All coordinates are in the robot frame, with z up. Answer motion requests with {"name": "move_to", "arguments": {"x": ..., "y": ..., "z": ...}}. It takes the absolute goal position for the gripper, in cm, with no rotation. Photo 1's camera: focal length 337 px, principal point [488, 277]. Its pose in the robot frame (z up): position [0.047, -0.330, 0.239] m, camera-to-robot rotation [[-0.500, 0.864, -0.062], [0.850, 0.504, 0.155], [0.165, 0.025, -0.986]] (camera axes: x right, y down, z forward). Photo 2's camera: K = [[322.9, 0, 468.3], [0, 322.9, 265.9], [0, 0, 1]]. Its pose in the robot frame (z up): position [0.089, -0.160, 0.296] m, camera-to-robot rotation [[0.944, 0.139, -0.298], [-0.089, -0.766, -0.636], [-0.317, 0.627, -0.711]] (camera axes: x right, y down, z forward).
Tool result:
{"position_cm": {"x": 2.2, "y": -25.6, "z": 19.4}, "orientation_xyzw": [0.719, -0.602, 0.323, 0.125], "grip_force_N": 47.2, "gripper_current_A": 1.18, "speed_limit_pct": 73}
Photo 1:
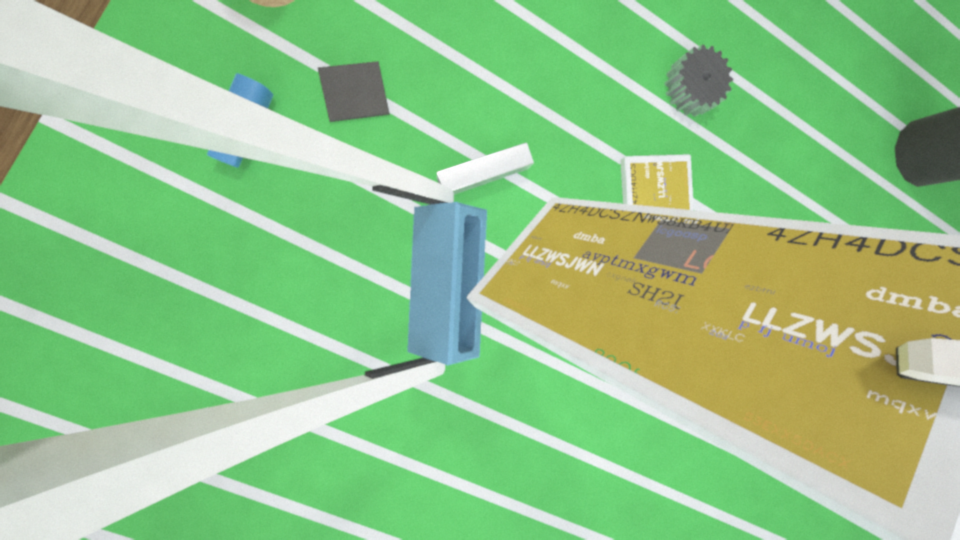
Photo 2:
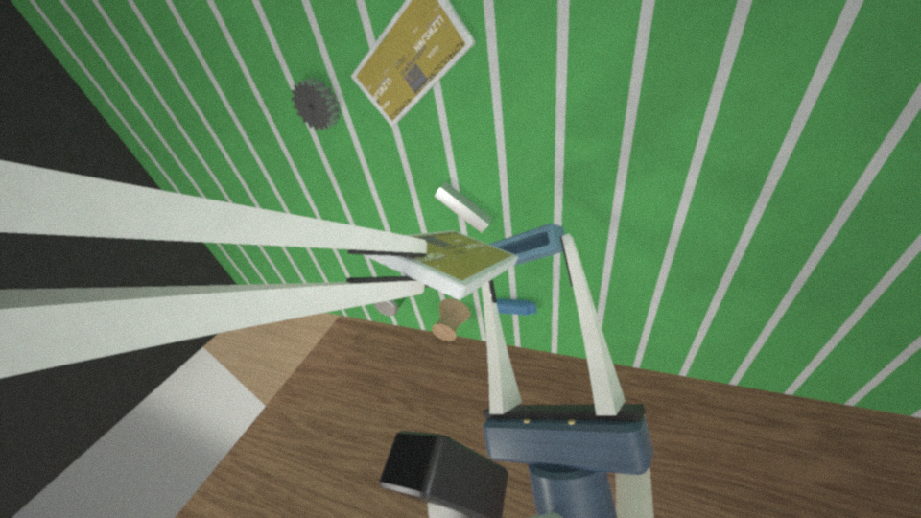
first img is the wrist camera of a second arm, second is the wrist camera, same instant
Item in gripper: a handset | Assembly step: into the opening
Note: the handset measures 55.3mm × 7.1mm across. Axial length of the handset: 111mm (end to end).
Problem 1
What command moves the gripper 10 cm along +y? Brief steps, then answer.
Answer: Now at {"x": 2.2, "y": -25.6, "z": 19.4}
Move by {"x": 0.0, "y": 10.0, "z": 0.0}
x: 2.2 + 0.0 = 2.2
y: -25.6 + 10.0 = -15.6
z: 19.4 + 0.0 = 19.4
=> {"name": "move_to", "arguments": {"x": 2.2, "y": -15.6, "z": 19.4}}
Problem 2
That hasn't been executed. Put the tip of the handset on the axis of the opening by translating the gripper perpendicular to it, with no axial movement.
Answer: {"name": "move_to", "arguments": {"x": 3.7, "y": -25.2, "z": 19.6}}
